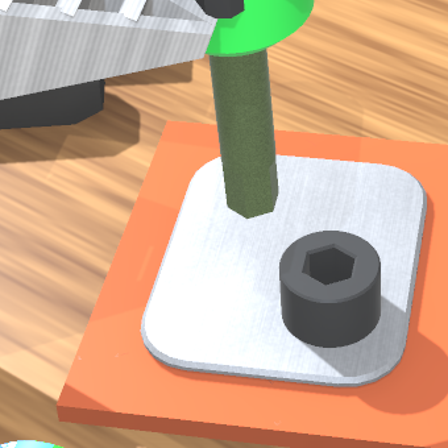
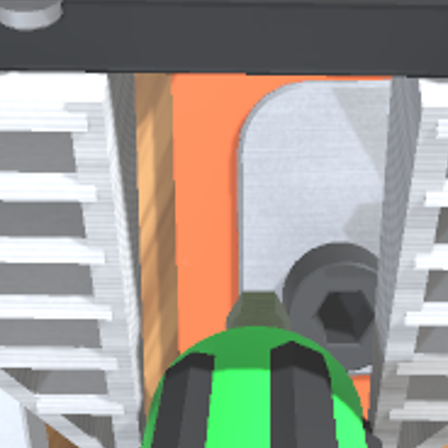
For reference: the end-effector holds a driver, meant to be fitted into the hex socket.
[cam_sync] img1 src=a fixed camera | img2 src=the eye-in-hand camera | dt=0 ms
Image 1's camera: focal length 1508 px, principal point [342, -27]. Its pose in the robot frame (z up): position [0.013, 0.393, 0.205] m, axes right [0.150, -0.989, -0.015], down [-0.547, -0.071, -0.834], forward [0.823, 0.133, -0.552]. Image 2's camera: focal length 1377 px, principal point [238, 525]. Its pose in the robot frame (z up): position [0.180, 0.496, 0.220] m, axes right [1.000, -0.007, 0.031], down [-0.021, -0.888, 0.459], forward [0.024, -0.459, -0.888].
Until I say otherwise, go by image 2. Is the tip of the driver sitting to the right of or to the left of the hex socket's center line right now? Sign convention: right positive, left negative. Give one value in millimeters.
-11.9
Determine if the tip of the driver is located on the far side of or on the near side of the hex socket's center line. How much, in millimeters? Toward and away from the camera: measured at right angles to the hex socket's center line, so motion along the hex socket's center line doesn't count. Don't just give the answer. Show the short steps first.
Image 2: tip at [258, 316], hex socket at [344, 319]
Image 1: tip at [253, 202], hex socket at [329, 264]
Let g be the gap along the axis, d the offset away from image 2's camera, and s the offset to the right in image 2
s ≈ -11.9 mm
In image 2 it looks -3.7 mm out along the axis: 0.34 g + 0.94 d + 0.08 s = -3.7
In image 1 it looks 9.9 mm out along the axis: 0.71 g + 0.03 d + 0.7 s = 9.9
Solving: g = 26.2 mm, d = -12.4 mm
=> 12.4 mm to the near side
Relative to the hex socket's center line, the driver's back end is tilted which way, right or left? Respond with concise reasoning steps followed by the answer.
Tip at [258, 316]
30 mm back along its center line: [256, 397]
If it were straight, that would be at [269, 402]
The difference has a component of 11.5 px left
At about 8.77 px/mm, that's 11.5 / 8.77 = 1.3 mm
Its back end leans asin(1.3 / 30) = 2° that way, so its tip points right
=> Left
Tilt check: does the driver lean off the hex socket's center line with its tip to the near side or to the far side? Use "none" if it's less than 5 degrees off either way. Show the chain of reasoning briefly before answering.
Tip at [258, 316]
30 mm back along its center line: [256, 397]
If it were straight, that would be at [269, 402]
The difference has a component of 7.0 px to the near side
At about 8.16 px/mm, that's 7.0 / 8.16 = 0.9 mm
Its back end leans asin(0.9 / 30) = 2° that way, so its tip points to the far side
=> none
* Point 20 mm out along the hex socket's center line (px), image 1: [327, 176]
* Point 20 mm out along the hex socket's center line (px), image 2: [358, 365]
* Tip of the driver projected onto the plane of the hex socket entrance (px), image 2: [250, 260]
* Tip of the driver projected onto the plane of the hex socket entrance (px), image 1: [260, 319]
